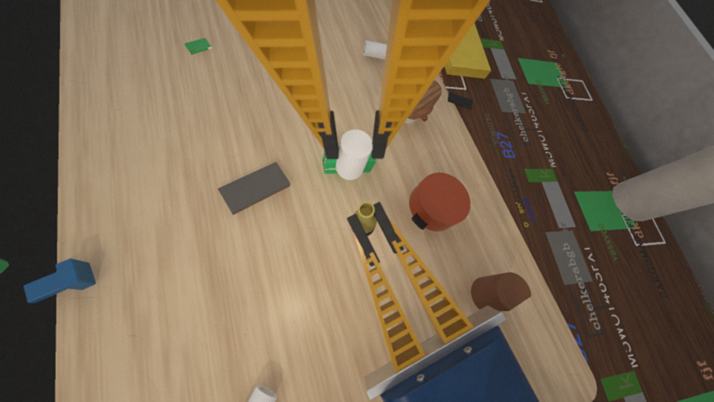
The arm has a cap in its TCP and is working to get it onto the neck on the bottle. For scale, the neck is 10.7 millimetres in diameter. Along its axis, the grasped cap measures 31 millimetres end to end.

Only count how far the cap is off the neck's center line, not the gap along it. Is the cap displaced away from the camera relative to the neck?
Yes

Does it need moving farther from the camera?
No.

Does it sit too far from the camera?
Yes.

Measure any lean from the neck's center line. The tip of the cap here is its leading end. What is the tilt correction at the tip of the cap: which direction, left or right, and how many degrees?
Right, 9°

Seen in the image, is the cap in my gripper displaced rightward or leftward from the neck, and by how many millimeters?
Leftward, 11.4 mm

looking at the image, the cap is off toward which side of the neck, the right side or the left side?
the left side

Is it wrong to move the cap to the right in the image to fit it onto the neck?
No

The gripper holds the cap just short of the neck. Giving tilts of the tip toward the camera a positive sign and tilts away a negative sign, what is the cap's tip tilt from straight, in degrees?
+4°
